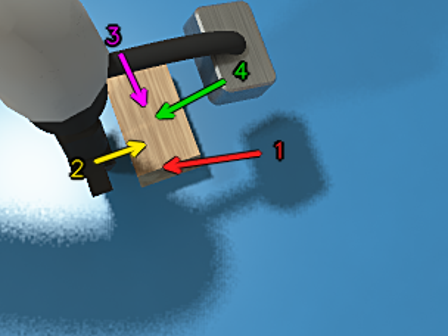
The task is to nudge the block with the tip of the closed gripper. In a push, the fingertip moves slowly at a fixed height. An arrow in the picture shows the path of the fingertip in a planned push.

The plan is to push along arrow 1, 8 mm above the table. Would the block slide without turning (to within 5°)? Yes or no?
No
